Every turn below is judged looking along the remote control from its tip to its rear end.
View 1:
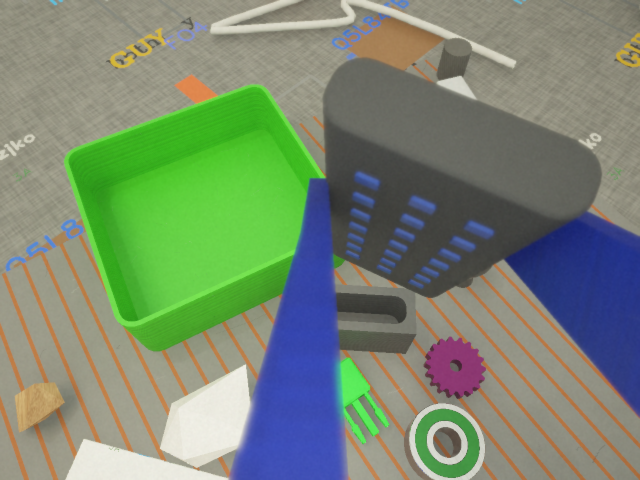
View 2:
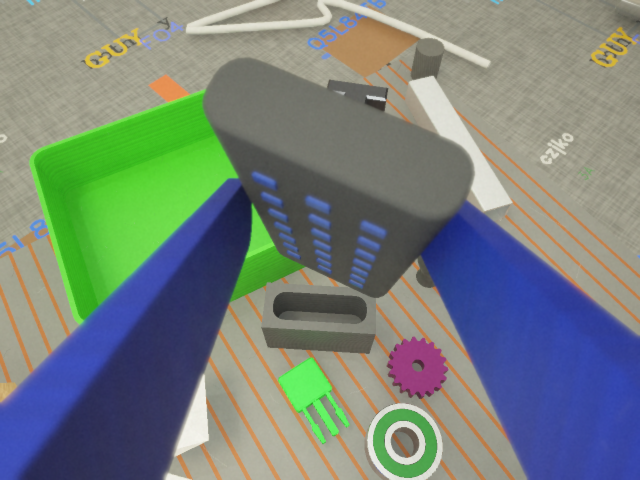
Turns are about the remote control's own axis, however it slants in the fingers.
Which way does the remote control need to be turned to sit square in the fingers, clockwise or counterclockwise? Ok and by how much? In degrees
25.0 degrees clockwise
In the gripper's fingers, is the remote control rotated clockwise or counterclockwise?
Counterclockwise
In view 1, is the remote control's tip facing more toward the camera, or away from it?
Away
